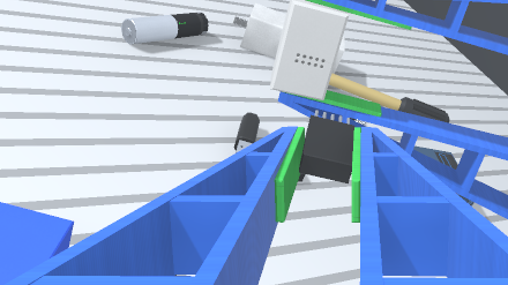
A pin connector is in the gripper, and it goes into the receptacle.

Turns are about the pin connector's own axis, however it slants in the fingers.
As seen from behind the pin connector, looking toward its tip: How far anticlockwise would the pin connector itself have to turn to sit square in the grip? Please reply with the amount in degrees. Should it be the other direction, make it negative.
15
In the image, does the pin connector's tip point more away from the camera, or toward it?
away
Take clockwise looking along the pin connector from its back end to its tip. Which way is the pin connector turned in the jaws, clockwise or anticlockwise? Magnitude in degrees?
clockwise, 15 degrees
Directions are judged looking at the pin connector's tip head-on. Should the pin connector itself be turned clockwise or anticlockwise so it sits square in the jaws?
clockwise
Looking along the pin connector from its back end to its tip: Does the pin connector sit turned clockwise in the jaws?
yes
